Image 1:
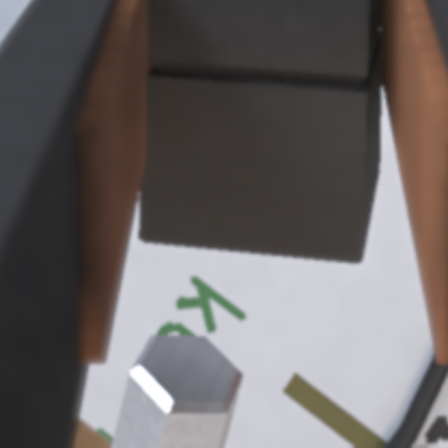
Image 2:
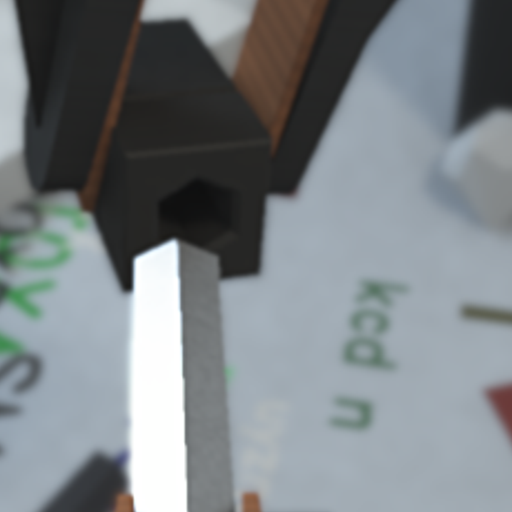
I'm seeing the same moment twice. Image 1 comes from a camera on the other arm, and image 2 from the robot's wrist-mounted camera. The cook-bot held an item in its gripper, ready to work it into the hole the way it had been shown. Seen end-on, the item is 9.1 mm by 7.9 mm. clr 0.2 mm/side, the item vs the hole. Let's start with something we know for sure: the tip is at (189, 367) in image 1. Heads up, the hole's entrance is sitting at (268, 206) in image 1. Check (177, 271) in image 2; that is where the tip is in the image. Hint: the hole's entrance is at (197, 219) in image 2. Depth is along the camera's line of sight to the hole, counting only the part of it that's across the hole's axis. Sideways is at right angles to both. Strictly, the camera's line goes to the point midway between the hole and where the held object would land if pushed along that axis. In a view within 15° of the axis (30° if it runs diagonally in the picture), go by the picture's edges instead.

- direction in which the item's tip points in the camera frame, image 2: [-0.05, -0.66, 0.75]
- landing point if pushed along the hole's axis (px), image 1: (193, 210)
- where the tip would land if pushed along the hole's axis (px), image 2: (147, 209)

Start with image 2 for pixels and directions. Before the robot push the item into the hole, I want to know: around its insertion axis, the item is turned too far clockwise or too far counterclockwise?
Too far counterclockwise

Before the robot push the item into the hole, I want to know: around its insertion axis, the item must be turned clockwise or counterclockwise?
Clockwise

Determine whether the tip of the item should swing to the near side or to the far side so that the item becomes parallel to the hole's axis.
far side

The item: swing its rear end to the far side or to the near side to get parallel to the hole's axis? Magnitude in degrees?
2° to the near side
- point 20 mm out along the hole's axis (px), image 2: (256, 330)

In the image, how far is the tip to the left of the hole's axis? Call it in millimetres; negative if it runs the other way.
4.2

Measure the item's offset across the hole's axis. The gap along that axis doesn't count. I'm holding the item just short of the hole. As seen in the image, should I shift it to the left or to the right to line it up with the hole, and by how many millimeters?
To the right, 4.2 mm

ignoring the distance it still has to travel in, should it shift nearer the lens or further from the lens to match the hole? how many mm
further from the lens, 4.1 mm

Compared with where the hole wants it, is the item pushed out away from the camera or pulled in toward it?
Pulled in

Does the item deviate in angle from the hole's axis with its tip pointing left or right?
right

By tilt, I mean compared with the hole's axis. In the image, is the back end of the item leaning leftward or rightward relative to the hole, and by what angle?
Leftward, 16°
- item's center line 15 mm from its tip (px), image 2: (181, 386)
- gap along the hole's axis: 11.7 mm
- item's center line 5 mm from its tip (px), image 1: (174, 424)

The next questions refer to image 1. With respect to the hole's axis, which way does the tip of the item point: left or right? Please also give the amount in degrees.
12° right

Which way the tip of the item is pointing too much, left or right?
It points too much to the right.
